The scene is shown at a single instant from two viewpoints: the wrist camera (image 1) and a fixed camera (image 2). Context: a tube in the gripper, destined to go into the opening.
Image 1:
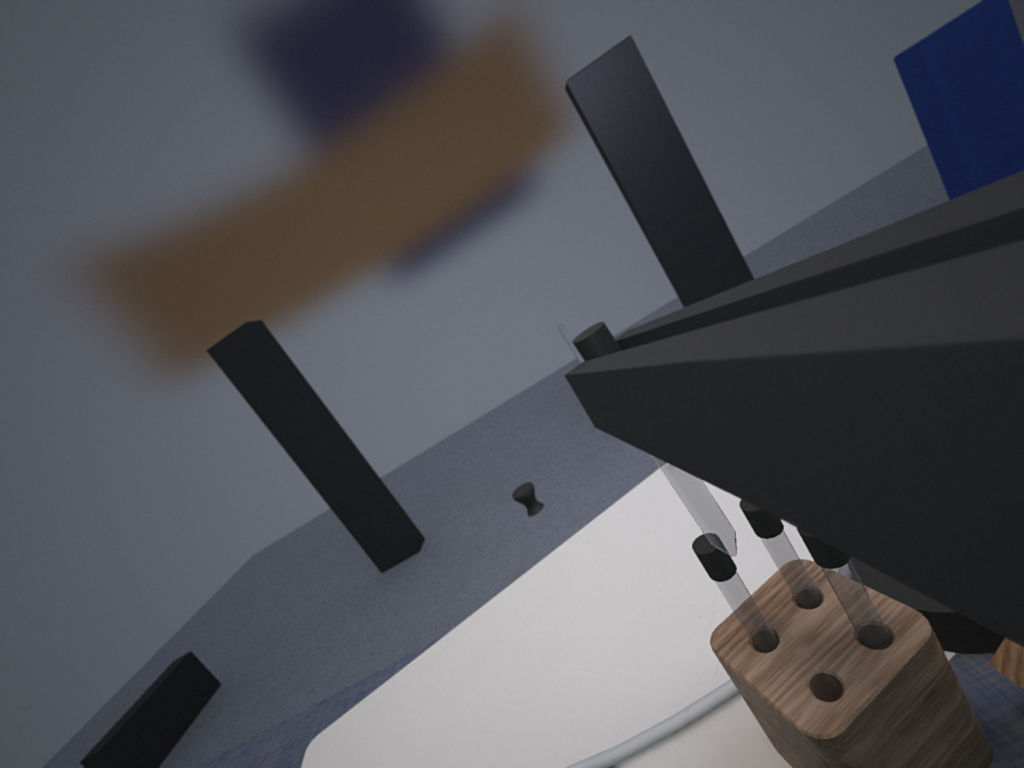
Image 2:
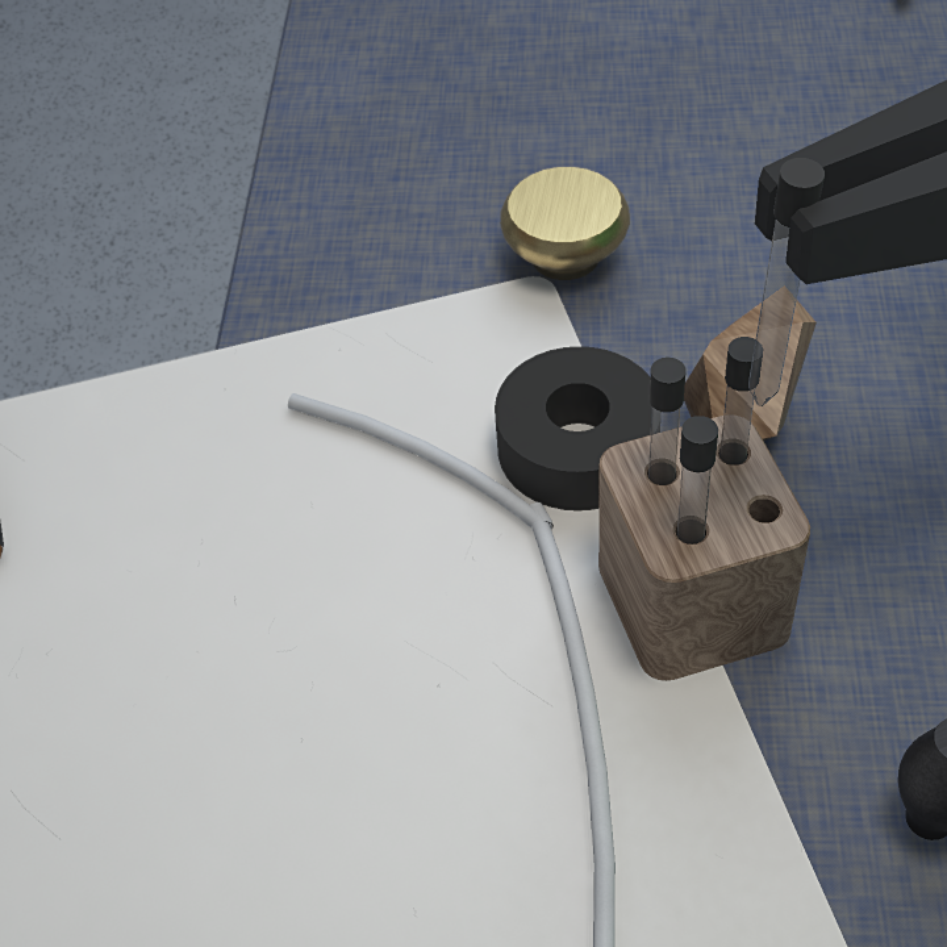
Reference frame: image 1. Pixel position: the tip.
(733, 554)
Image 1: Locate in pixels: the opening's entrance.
(824, 685)
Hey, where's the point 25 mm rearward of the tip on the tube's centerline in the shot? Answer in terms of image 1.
(692, 490)
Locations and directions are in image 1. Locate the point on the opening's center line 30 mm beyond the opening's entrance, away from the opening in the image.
(782, 612)
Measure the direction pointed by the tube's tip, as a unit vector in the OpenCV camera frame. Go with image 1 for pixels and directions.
[0.57, 0.80, 0.19]
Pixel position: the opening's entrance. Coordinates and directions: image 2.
(764, 509)
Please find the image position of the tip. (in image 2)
(760, 403)
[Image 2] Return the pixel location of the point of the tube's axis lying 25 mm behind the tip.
(772, 340)
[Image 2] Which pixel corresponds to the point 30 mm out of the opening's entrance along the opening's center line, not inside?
(774, 442)
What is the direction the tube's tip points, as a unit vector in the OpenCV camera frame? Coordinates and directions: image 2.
[0.04, 0.59, 0.81]
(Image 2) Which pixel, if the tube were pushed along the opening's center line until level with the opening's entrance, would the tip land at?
(745, 517)
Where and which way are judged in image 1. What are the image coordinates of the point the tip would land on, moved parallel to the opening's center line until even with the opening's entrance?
(803, 672)
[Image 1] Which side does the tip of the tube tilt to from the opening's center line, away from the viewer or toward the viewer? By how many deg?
1° away
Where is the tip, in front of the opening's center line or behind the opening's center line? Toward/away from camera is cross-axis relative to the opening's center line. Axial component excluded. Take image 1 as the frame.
behind
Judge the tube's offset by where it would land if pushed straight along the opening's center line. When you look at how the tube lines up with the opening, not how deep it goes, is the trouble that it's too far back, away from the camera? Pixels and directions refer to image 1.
Yes
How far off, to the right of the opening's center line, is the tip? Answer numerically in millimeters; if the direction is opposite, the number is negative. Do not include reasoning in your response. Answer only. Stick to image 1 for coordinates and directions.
-3
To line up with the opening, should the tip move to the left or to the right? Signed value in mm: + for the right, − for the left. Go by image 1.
3
